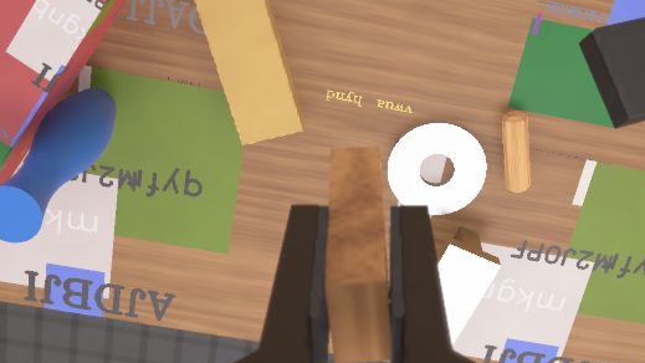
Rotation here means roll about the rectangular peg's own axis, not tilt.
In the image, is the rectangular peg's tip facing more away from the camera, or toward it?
away

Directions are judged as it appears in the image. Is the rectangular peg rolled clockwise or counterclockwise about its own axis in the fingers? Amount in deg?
counterclockwise, 3.8 degrees
